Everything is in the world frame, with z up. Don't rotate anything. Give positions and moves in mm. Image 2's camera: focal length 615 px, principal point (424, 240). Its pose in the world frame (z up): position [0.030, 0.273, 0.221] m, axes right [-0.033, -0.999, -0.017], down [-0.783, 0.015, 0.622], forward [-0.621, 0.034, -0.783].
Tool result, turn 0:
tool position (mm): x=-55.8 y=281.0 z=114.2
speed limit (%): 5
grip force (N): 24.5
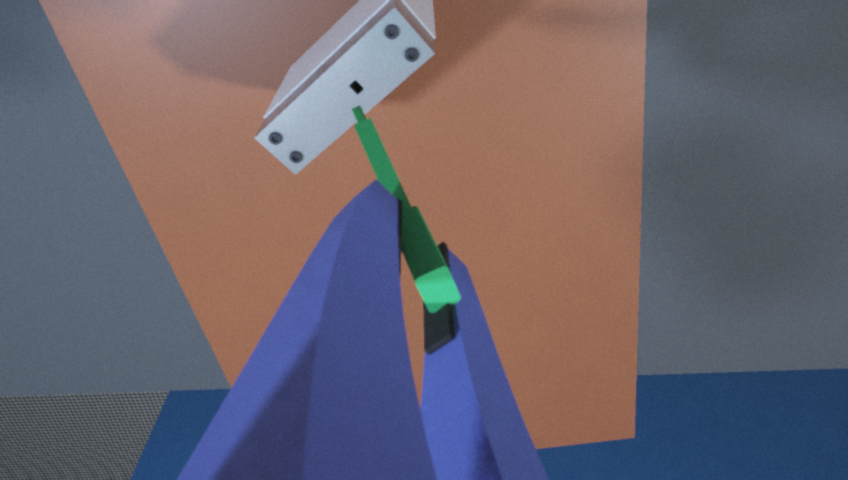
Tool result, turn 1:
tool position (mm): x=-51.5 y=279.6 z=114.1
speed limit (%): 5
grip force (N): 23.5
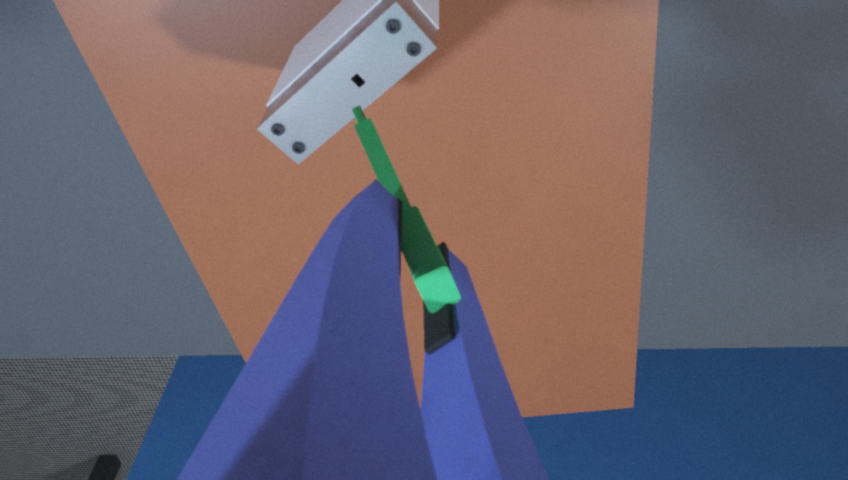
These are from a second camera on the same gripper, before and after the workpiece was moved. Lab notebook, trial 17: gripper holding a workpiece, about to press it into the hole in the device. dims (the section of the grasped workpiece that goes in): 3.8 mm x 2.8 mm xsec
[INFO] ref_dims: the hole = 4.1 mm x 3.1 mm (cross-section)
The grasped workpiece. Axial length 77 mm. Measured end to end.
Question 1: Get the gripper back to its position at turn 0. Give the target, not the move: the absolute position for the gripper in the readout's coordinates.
x=-55.8 y=281.0 z=114.2
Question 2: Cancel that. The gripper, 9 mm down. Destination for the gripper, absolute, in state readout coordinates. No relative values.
x=-51.5 y=279.6 z=105.1
